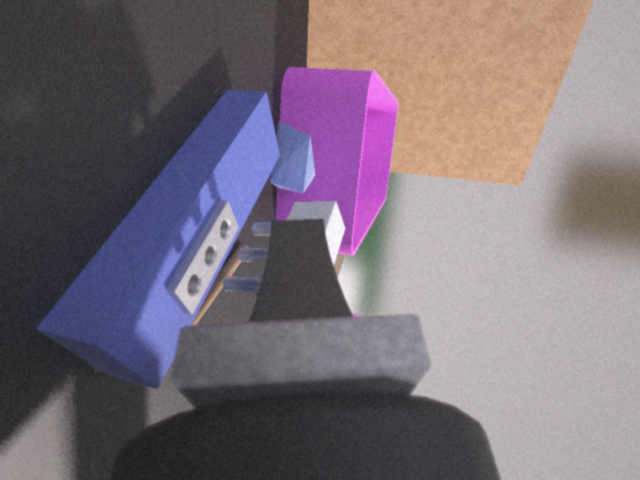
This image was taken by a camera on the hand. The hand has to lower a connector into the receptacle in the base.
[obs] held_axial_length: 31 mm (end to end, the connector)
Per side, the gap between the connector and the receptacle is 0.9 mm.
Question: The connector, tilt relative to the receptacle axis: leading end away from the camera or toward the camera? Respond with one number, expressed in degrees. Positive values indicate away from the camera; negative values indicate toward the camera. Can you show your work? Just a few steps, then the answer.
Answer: If it were straight, the connector would be seen about 65° from end-on
It's seen about 55° from end-on
Its rear end leans 65 - 55 = 10° toward the camera, so its leading end points away from the camera
Answer: 10
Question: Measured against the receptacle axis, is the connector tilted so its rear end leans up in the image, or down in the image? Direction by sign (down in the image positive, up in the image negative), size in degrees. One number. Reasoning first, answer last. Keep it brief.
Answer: Leading end at (242, 254)
10 mm back along its center line: (267, 255)
If it were straight, that would be at (269, 259)
The difference has a component of 3.4 px up in the image
At about 3.02 px/mm, that's 3.4 / 3.02 = 1.1 mm
Its rear end leans asin(1.1 / 10) = 6° that way, so its leading end points down in the image
Answer: -6
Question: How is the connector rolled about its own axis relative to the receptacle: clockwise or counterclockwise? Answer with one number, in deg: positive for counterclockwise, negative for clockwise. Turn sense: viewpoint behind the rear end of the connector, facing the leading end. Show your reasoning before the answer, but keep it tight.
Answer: Across its leading end, its midline runs from (224, 288) to (257, 224)
Matched to the receptacle, that would run from (225, 289) to (257, 223)
So it's rolled about 2° clockwise
Answer: -2
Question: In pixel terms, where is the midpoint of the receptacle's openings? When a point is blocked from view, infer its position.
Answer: (211, 255)
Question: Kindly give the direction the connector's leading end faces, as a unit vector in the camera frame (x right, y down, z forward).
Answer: [-0.92, -0.02, 0.38]
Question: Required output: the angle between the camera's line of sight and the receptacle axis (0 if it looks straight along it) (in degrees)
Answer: 61 degrees
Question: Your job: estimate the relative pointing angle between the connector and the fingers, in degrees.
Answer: 72 degrees
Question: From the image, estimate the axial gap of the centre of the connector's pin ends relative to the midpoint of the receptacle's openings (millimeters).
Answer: 10.8 mm
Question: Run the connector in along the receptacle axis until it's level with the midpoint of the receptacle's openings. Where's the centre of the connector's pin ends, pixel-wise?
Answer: (214, 249)
